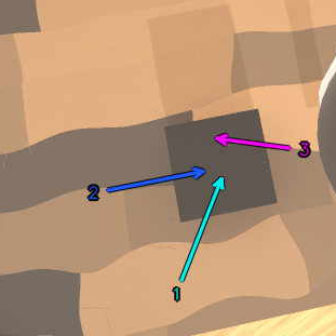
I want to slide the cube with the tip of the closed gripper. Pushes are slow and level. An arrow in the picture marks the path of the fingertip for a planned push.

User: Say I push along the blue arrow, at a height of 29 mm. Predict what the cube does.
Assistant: It slides along with almost no turn.
